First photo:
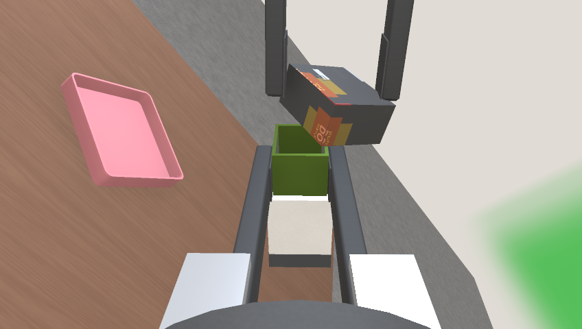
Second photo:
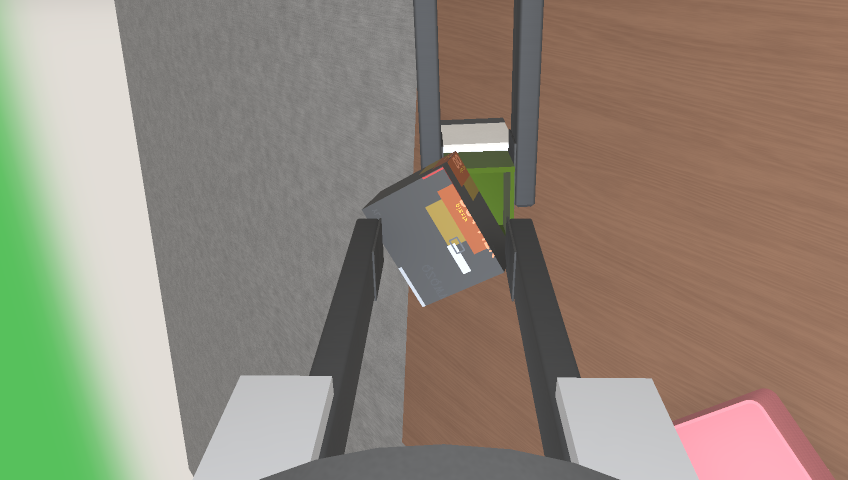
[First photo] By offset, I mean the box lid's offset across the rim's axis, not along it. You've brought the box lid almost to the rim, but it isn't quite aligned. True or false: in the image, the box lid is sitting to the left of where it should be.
False

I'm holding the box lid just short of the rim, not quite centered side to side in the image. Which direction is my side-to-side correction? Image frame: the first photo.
Leftward.

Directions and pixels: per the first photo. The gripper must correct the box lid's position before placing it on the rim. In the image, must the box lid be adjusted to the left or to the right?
To the left

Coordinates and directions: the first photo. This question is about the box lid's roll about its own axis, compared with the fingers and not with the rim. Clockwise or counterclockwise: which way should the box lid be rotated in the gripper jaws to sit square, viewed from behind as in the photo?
Clockwise

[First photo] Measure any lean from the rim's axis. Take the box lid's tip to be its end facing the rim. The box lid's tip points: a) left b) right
a

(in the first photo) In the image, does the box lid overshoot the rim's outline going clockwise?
No.

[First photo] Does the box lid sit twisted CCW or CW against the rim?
It sits twisted 29.4° CCW.
